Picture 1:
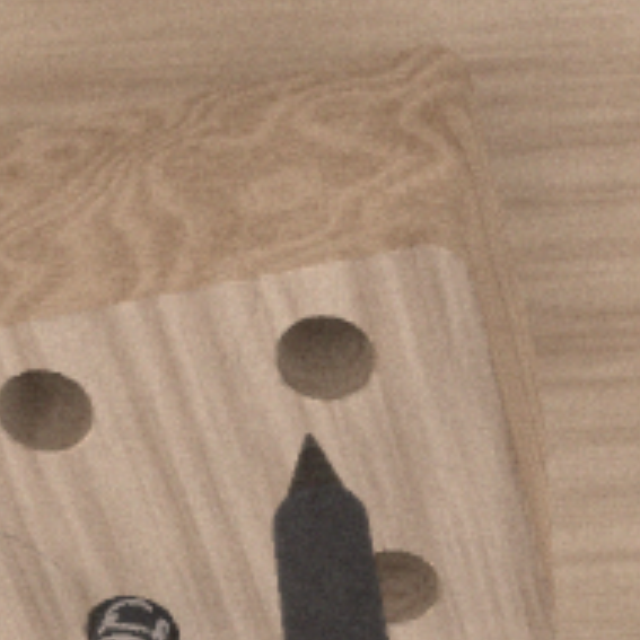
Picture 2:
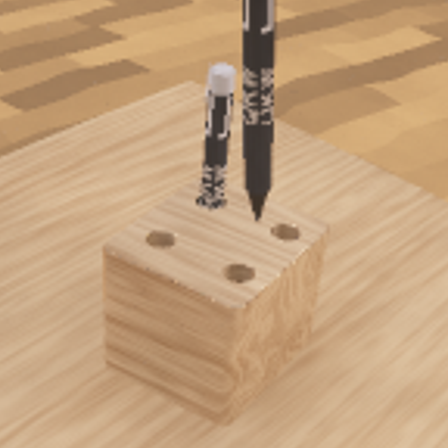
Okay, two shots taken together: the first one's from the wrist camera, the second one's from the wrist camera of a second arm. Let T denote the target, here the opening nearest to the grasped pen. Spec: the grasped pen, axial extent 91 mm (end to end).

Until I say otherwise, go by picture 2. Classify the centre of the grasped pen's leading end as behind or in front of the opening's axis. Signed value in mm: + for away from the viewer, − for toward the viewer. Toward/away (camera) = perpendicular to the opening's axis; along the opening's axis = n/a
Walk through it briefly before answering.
Picture 2: leading end at (257, 222), opening at (238, 272)
Picture 1: leading end at (309, 437), opening at (324, 360)
Let g be the gap along the axis, d the offset away from picture 2's camera, and s the offset to the right in picture 2
s ≈ 3.9 mm
In picture 2 it looks 15.9 mm out along the axis: 0.81 g + 0.59 d = 15.9
In picture 1 it looks -0.7 mm across the axis (right is positive): -0.67 d - 0.74 s = -0.7
Solving: g = 22.0 mm, d = -3.3 mm
Answer: -3.3

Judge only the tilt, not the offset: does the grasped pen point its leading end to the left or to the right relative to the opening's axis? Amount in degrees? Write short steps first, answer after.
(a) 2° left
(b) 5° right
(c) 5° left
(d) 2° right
Leading end at (257, 222)
50 mm back along its center line: (258, 79)
If it were straight, that would be at (275, 72)
The difference has a component of 16.2 px to the left
At about 3.68 px/mm, that's 16.2 / 3.68 = 4.4 mm
Its rear end leans asin(4.4 / 50) = 5° that way, so its leading end points to the right
Answer: b

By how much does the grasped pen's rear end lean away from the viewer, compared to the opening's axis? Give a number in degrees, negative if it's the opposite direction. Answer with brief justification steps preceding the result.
Leading end at (257, 222)
50 mm back along its center line: (258, 79)
If it were straight, that would be at (275, 72)
The difference has a component of 7.8 px toward the viewer
At about 1.44 px/mm, that's 7.8 / 1.44 = 5.4 mm
Its rear end leans asin(5.4 / 50) = 6° that way, so its leading end points away from the viewer
Answer: -6
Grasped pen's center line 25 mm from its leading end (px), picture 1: (331, 605)
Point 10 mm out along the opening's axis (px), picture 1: (318, 413)
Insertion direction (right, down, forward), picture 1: [0.02, -0.54, 0.84]
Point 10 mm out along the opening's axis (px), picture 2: (241, 246)
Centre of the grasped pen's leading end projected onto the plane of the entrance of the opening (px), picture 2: (250, 279)
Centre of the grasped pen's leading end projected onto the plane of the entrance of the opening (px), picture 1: (323, 317)

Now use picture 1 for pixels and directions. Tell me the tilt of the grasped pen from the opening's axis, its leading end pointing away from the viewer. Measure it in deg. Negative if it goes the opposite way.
1
